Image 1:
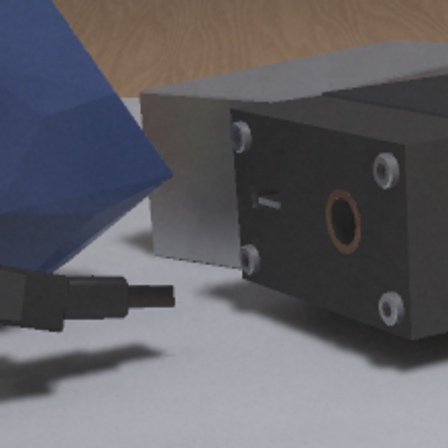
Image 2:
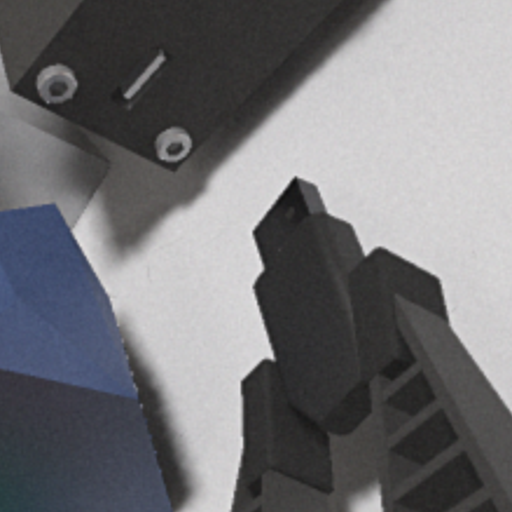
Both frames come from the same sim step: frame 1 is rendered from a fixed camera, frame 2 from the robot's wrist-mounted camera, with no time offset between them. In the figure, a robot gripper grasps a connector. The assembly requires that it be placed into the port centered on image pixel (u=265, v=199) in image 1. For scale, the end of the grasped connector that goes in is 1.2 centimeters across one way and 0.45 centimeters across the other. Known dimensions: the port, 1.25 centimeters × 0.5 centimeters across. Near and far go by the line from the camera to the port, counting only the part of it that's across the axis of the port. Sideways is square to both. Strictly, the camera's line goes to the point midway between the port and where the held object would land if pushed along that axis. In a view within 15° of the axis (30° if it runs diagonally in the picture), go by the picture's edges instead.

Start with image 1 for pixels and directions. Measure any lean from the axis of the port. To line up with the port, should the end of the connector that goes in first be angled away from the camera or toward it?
toward

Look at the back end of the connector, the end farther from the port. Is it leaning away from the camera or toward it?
Toward it

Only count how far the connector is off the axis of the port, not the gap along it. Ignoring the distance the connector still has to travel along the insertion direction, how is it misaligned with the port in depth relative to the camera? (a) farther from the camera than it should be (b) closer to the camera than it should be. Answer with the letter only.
b

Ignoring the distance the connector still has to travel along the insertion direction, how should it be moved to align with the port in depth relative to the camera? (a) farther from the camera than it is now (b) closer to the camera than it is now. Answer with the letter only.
a

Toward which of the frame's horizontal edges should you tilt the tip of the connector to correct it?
Toward the top edge

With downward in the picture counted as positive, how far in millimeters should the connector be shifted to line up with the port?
-15.9 mm

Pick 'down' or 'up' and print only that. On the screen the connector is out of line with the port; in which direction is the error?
down

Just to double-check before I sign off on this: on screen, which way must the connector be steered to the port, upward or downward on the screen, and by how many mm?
Upward, 15.9 mm

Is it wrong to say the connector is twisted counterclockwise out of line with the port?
No

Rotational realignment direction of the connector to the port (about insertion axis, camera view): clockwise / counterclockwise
clockwise

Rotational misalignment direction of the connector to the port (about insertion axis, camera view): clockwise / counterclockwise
counterclockwise
